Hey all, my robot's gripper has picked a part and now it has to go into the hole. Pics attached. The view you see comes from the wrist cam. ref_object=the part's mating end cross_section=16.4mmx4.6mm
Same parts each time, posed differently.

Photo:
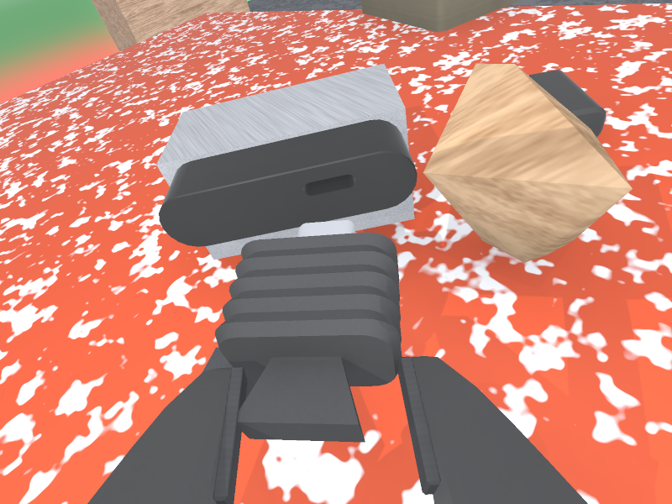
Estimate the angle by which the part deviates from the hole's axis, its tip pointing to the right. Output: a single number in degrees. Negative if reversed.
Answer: 9

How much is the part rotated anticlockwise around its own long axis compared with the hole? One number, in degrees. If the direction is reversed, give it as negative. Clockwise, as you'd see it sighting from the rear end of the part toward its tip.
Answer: -2

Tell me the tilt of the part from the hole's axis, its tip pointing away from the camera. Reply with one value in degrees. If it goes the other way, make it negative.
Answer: -4

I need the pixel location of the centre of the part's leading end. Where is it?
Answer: (327, 227)

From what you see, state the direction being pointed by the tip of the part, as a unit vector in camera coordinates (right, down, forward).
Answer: [0.08, -0.74, 0.67]

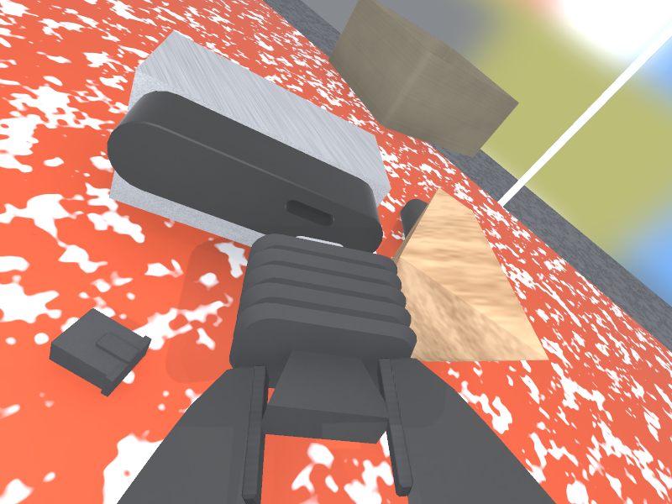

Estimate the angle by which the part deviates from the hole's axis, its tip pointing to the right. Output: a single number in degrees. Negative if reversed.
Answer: 0

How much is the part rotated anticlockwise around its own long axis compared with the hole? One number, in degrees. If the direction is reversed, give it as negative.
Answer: 12

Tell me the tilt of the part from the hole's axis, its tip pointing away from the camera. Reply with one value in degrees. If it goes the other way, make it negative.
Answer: 4

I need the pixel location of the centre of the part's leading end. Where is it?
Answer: (318, 245)

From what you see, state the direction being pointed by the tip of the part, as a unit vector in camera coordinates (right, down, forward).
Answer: [-0.06, -0.62, 0.79]

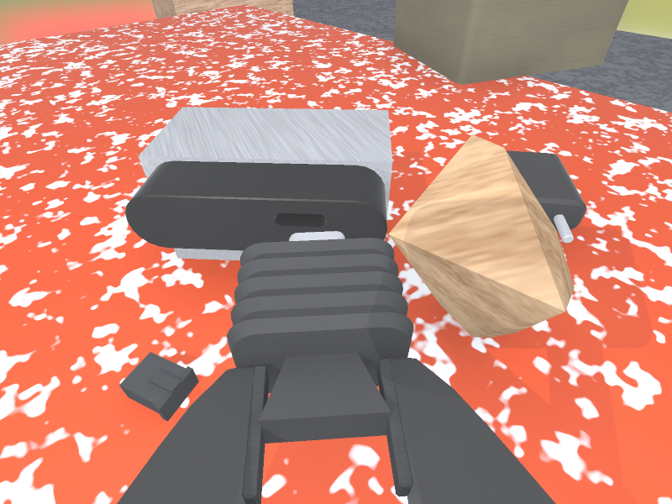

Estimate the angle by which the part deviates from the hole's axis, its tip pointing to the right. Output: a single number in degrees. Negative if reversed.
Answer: -7

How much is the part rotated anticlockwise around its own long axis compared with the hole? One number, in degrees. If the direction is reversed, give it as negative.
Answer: 0

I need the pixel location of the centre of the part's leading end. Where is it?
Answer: (317, 237)

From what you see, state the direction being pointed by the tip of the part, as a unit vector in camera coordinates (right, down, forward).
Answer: [-0.07, -0.67, 0.74]

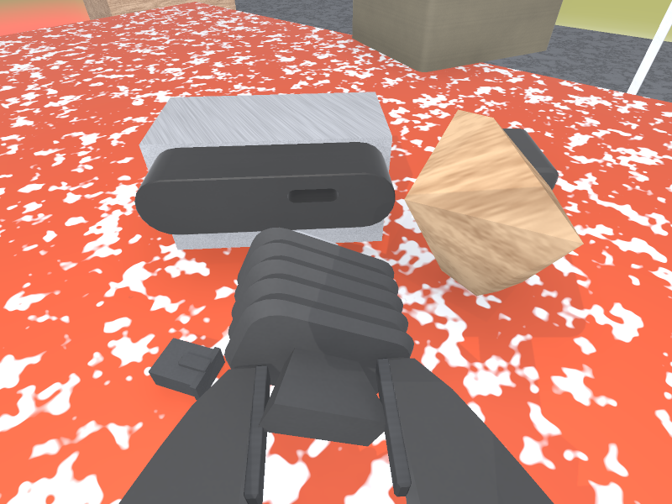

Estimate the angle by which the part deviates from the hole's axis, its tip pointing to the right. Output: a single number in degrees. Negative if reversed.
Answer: -1

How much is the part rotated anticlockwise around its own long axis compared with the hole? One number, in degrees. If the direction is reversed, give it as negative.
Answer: -26

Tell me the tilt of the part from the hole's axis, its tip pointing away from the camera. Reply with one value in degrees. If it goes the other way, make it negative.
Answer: 2

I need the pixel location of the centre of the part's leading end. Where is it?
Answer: (314, 242)

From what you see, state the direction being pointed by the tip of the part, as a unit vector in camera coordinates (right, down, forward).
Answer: [-0.08, -0.64, 0.77]

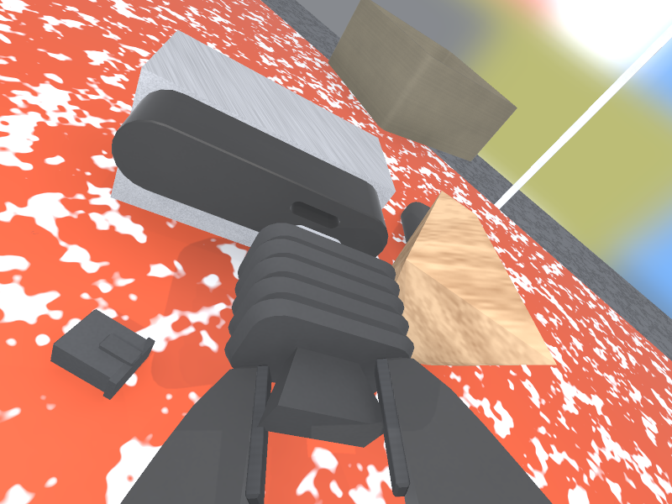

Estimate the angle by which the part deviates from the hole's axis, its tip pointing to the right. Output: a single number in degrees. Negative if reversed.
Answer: 0

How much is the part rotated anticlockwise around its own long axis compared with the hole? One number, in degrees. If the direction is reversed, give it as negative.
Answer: 0

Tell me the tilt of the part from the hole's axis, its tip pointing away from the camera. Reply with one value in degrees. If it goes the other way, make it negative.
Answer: 0

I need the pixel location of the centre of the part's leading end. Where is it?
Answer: (316, 237)

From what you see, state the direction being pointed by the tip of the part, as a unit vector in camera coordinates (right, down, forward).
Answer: [-0.07, -0.67, 0.74]

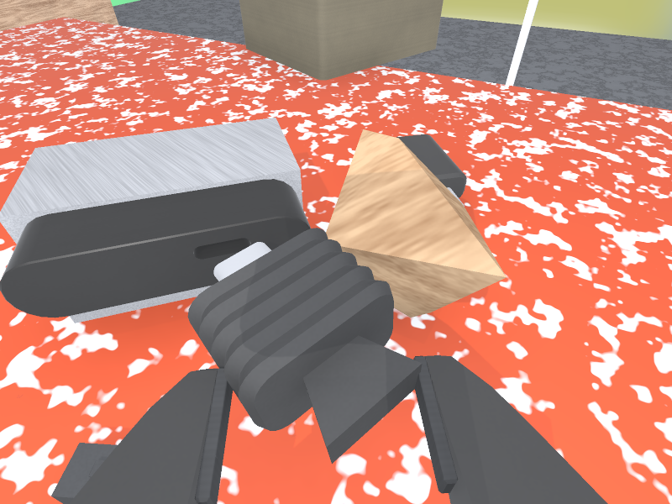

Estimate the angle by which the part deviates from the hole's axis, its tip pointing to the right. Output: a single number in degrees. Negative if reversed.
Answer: -21

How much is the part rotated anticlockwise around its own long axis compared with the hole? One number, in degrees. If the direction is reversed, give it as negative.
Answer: 6

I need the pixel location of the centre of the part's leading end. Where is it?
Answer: (239, 258)

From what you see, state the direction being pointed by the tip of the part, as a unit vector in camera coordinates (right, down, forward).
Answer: [-0.62, -0.53, 0.58]

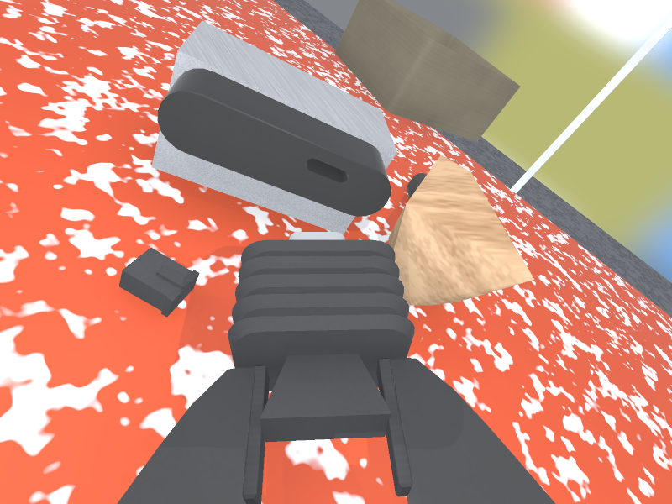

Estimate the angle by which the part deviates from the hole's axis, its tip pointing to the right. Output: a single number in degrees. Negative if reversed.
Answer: 0

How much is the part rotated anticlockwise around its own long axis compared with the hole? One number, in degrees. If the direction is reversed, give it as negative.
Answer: 24

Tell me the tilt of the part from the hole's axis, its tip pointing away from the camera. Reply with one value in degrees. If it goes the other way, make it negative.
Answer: 0

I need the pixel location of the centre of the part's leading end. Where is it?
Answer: (317, 237)

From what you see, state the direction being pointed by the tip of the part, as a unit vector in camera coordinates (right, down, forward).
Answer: [-0.07, -0.67, 0.74]

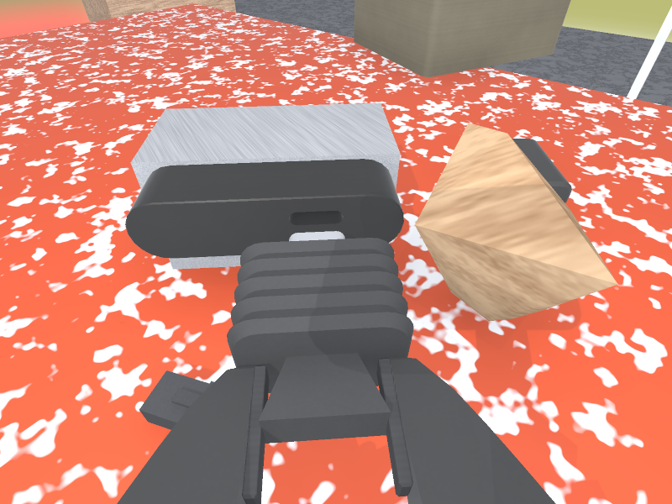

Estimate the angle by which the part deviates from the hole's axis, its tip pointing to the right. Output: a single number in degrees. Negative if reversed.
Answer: 0

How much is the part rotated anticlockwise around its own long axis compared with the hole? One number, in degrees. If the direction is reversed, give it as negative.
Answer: 0

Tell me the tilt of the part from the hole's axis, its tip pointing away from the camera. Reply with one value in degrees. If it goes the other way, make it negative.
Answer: 0

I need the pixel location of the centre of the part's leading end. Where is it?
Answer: (317, 237)

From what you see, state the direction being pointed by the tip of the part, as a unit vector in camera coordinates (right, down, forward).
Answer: [-0.07, -0.67, 0.74]
